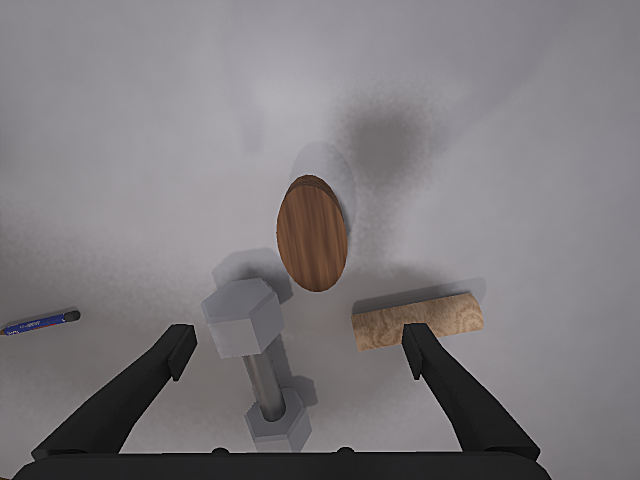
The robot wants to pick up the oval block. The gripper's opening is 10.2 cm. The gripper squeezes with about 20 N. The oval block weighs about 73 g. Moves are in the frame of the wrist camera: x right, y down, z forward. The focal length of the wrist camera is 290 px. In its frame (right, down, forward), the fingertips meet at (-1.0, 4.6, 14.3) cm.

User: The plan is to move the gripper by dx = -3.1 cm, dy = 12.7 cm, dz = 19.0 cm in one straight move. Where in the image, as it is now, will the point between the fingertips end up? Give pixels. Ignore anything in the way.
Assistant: (284, 390)

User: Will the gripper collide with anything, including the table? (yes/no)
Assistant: yes

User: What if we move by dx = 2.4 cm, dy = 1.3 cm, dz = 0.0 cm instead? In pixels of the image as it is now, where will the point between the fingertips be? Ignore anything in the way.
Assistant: (346, 360)

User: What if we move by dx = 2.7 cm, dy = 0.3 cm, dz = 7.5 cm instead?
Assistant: (341, 305)
